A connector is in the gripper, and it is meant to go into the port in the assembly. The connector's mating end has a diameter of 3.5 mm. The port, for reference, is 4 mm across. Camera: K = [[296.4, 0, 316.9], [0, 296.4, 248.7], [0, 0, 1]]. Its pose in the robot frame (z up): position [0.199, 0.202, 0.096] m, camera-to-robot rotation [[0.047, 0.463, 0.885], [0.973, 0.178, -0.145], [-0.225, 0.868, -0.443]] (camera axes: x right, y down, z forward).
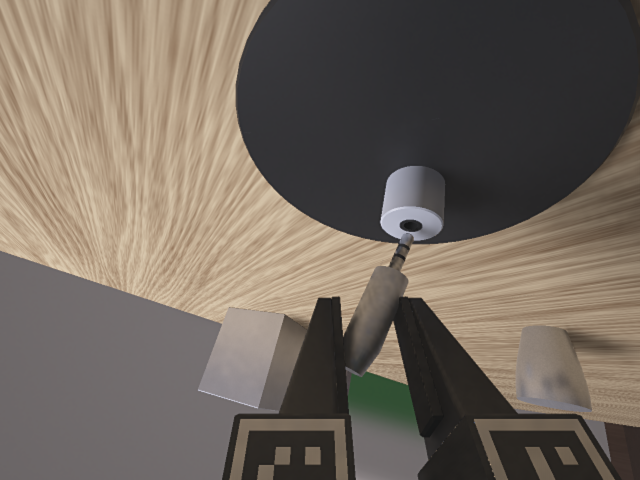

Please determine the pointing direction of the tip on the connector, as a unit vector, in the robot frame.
[-0.01, 0.25, -0.97]

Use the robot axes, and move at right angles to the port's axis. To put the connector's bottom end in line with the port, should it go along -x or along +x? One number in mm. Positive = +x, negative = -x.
-1.2

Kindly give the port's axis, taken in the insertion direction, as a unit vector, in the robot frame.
[0.00, 0.00, -1.00]

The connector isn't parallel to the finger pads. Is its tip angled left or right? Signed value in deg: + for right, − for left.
28

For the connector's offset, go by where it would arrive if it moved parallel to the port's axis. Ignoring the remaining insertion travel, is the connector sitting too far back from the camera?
Yes.

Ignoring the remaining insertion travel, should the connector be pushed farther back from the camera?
No.

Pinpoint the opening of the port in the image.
(410,225)

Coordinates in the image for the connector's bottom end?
(408,235)

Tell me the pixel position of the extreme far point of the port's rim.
(410,229)

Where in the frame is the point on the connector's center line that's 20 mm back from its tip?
(382,294)

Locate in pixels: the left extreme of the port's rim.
(403,225)

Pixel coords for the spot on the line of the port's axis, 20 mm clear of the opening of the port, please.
(404,289)

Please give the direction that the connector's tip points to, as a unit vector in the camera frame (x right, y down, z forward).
[0.46, -0.80, 0.38]

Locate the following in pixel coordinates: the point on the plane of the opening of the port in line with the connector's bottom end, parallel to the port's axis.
(409,227)
